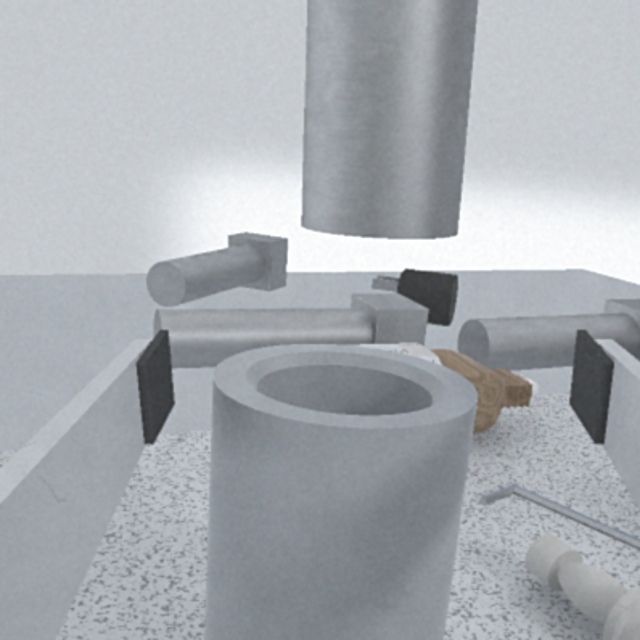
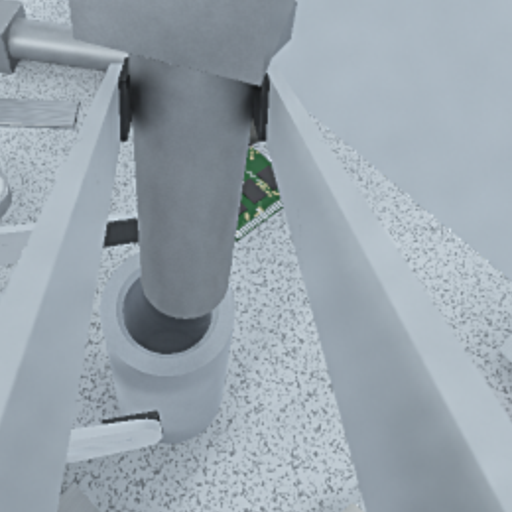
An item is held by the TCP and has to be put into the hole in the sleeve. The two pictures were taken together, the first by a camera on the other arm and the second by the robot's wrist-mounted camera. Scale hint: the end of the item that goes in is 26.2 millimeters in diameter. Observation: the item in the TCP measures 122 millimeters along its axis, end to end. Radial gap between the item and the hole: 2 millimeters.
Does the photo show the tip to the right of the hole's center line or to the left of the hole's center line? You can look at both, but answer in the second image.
Right

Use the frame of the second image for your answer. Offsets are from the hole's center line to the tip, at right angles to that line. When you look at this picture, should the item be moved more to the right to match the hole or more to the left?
left

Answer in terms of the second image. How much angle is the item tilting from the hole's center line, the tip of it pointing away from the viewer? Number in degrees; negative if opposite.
-2

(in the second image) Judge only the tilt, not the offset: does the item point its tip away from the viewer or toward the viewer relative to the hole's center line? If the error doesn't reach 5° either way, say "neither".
neither
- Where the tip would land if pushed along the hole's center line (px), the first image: (365, 372)

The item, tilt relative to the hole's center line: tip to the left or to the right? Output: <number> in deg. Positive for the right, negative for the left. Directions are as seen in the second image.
-1
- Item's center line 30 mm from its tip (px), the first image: (390, 35)

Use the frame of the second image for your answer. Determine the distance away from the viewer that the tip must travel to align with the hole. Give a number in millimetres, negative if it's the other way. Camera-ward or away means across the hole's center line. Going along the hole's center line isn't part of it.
+2.8

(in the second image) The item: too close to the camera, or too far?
Too close
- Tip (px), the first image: (379, 229)
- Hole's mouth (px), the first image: (346, 379)
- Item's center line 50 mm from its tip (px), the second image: (189, 168)
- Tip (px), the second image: (185, 276)
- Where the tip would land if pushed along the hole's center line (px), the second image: (184, 313)
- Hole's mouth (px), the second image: (167, 305)
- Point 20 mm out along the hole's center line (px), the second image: (166, 276)

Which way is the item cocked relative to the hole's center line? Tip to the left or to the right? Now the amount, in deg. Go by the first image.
Right, 2°

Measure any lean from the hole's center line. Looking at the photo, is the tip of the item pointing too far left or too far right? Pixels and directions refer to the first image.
It's pointing too far right.
